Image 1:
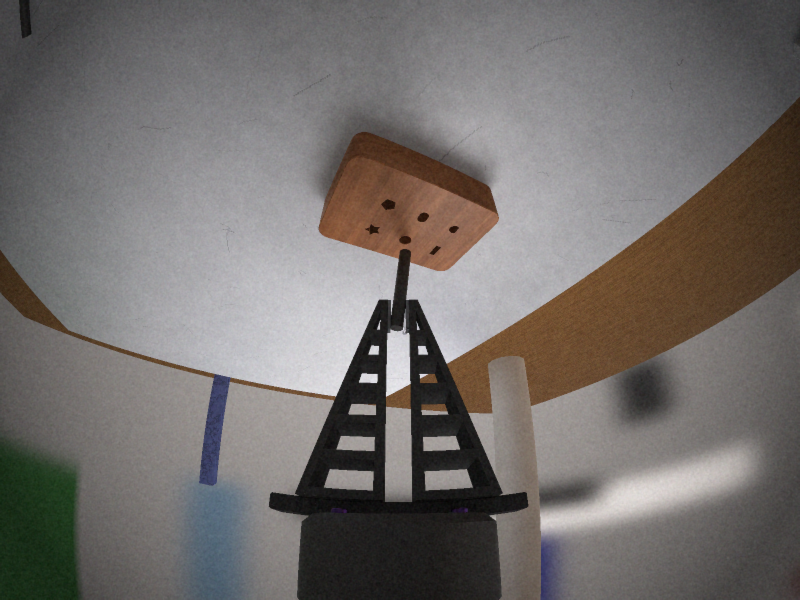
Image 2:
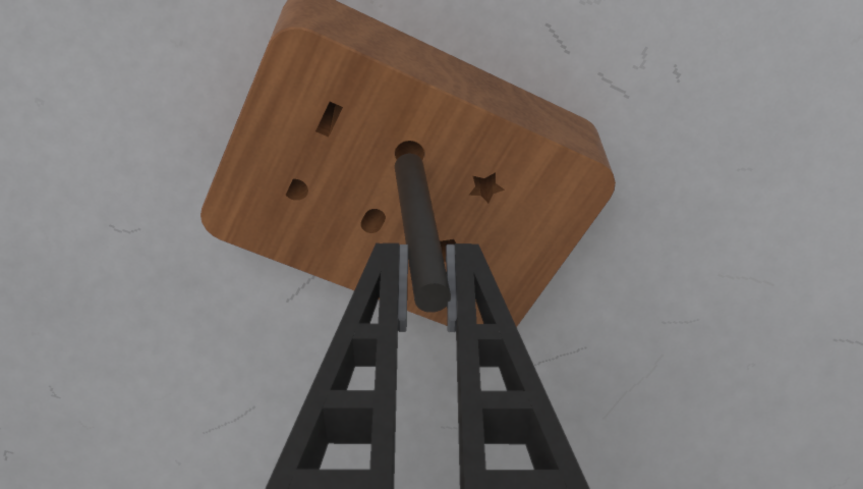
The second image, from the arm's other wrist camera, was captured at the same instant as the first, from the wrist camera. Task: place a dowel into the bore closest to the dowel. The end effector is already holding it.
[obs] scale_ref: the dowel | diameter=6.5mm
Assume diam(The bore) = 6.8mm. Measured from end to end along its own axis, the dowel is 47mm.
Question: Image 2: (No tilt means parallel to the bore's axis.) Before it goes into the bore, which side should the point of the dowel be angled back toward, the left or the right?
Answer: It should be angled back toward the right.

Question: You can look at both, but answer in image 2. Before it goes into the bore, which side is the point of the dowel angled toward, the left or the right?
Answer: It's angled toward the left.

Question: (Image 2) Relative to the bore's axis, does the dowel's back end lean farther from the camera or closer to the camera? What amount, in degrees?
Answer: 0 degrees

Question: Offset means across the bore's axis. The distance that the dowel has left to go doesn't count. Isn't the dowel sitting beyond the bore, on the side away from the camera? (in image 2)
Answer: No

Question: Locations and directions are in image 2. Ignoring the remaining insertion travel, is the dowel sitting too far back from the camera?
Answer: No.
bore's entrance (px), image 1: (405, 240)
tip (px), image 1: (405, 252)
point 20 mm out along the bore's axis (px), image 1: (405, 268)
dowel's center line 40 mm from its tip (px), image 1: (397, 316)
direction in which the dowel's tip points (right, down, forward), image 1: [0.10, -0.85, 0.51]
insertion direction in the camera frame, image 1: [0.00, -0.86, 0.52]
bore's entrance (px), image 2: (409, 154)
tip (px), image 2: (409, 166)
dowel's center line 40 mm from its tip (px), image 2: (428, 275)
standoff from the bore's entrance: 8.0 mm
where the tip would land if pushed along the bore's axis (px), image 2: (409, 148)
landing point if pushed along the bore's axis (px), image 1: (405, 241)

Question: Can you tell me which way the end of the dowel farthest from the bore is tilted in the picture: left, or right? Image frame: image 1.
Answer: Left
